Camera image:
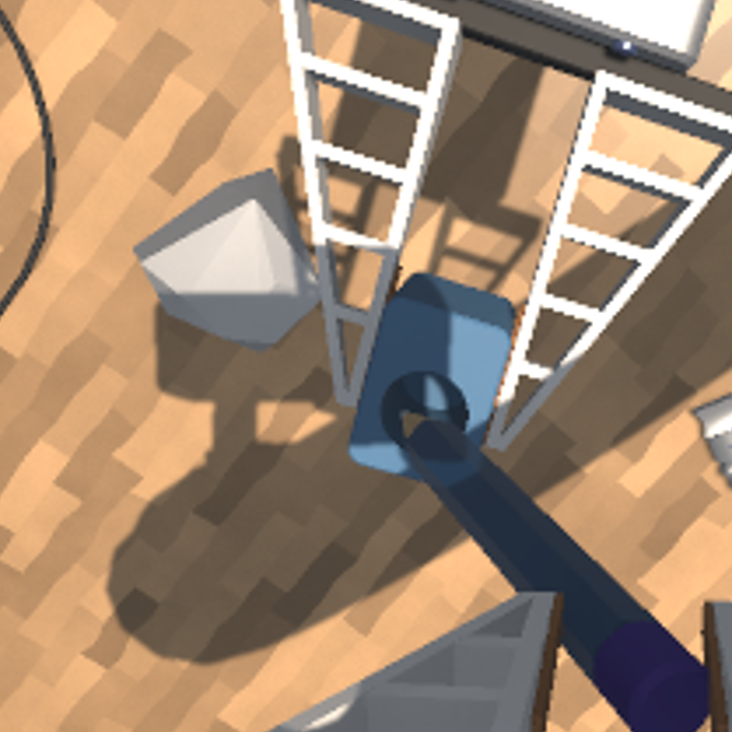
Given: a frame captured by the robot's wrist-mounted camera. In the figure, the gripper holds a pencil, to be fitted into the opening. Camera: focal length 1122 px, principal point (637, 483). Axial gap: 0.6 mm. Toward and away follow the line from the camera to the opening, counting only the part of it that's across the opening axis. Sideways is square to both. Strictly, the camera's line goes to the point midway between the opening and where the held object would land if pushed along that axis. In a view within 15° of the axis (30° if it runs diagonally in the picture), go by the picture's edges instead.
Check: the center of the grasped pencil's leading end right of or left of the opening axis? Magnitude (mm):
3.7 mm left

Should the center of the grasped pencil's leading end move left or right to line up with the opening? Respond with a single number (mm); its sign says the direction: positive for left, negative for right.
-3.7

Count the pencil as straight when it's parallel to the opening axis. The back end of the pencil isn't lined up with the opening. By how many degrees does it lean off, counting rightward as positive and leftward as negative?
+19.6°

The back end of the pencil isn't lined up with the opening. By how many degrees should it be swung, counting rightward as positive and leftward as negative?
-19.6°
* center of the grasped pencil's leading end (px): (403, 413)
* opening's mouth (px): (424, 413)
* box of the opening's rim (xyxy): [380, 370, 468, 455]
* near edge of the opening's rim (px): (440, 374)
